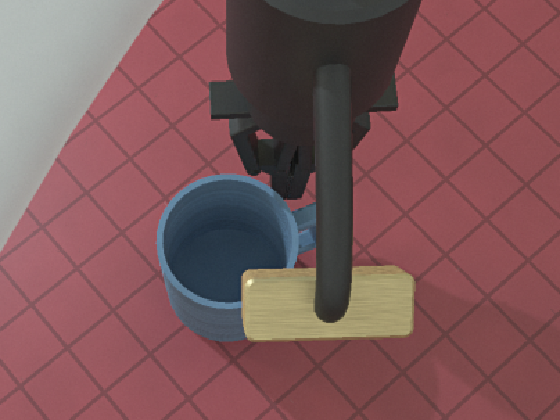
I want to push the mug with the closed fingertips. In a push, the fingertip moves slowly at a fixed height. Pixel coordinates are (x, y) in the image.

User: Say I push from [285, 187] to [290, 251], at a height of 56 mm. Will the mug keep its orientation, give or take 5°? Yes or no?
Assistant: No

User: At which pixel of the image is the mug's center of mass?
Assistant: [236, 262]

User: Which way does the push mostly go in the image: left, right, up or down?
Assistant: down
